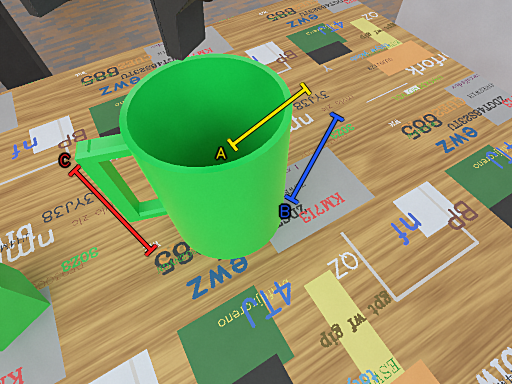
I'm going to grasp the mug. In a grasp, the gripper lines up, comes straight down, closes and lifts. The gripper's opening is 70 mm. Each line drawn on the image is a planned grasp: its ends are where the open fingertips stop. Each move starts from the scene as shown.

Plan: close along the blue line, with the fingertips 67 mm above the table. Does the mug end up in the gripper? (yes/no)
no

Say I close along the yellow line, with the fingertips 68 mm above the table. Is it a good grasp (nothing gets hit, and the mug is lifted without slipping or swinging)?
Yes.
